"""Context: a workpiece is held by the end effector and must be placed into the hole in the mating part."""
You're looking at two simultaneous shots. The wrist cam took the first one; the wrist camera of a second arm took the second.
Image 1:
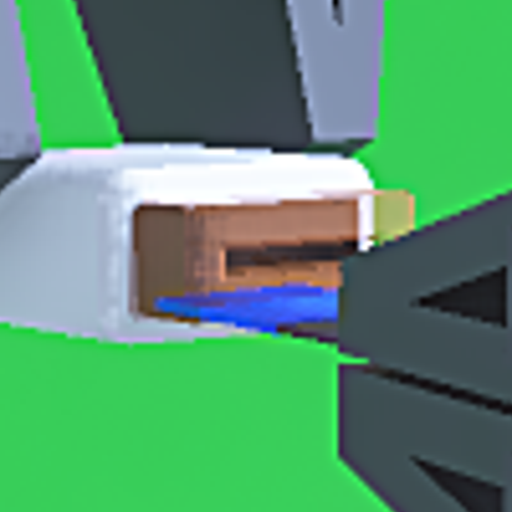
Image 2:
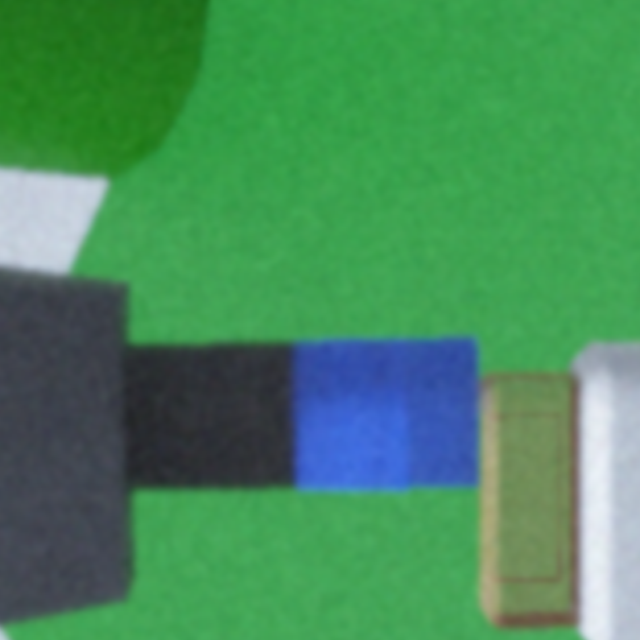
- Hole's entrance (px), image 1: (306, 258)
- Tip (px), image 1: (229, 296)
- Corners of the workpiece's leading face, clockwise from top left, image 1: (156, 298), (300, 283), (300, 294), (156, 309)
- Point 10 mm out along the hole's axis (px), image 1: (431, 273)
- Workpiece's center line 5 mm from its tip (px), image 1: (288, 308)
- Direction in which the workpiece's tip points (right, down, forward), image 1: [-0.40, -0.07, 0.91]
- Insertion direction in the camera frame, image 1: [-0.40, -0.04, 0.92]
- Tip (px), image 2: (478, 411)
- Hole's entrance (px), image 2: (485, 499)
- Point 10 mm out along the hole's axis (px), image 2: (301, 502)
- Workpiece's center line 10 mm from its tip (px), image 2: (296, 415)
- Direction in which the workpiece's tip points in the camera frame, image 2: [1.00, -0.02, -0.04]
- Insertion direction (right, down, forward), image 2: [1.00, -0.02, 0.00]
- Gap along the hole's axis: 0.2 mm
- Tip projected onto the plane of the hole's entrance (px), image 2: (481, 411)
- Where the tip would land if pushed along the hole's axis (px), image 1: (227, 296)
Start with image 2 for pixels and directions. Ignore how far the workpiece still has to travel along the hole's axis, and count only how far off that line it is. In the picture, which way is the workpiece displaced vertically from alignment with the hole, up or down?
Up
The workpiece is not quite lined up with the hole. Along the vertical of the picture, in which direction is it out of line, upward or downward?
Upward
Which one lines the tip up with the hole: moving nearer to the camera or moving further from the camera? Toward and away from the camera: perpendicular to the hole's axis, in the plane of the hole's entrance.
Nearer
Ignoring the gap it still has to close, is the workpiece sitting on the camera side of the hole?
No
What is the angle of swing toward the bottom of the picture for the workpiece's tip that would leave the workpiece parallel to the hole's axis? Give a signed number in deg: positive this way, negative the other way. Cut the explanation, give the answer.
0
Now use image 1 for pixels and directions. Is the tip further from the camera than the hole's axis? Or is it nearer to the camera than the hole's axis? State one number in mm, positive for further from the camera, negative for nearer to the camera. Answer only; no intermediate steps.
-4.3
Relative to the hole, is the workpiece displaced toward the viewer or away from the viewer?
Toward the viewer
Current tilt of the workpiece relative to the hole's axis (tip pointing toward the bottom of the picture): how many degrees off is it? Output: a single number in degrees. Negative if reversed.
-2
